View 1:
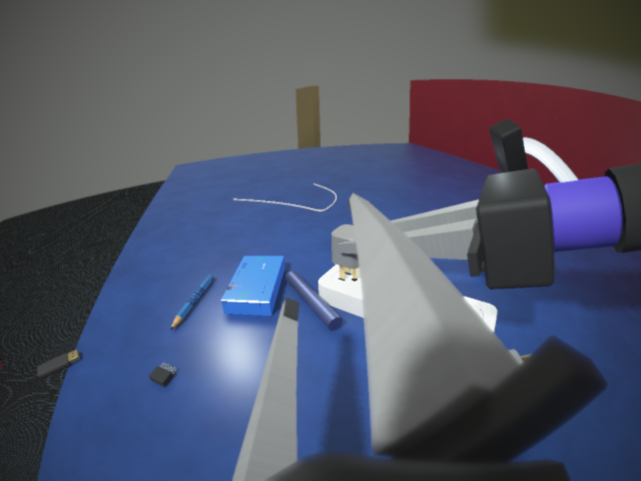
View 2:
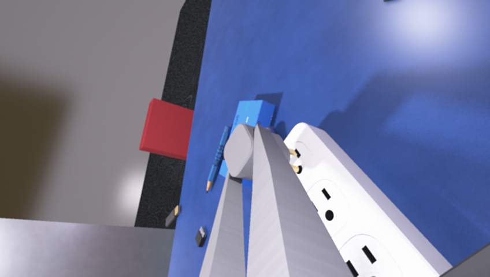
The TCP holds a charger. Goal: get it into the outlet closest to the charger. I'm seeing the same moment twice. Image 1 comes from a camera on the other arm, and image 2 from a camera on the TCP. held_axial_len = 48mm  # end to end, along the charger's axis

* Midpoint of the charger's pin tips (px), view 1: (349, 275)
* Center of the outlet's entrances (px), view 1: (349, 277)
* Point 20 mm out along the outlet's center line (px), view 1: (349, 260)
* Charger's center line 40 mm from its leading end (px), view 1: (350, 239)
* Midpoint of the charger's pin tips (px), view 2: (293, 163)
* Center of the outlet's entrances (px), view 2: (295, 164)
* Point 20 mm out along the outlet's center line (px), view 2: (274, 158)
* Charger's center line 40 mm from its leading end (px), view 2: (247, 151)
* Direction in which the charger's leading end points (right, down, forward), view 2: [0.83, 0.25, 0.50]
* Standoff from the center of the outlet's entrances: 2.5 mm
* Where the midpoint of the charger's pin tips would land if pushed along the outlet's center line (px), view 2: (295, 164)
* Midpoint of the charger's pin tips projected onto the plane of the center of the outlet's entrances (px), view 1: (349, 277)
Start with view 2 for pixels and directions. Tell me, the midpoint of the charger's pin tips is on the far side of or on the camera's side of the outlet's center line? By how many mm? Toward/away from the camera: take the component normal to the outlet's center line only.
Camera's side, 0.3 mm
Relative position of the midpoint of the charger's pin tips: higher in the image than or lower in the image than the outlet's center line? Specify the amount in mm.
Lower, 0.2 mm
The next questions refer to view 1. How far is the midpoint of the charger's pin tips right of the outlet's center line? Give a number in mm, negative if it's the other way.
0.3
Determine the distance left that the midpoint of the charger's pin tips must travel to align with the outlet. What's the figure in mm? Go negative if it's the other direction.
0.3
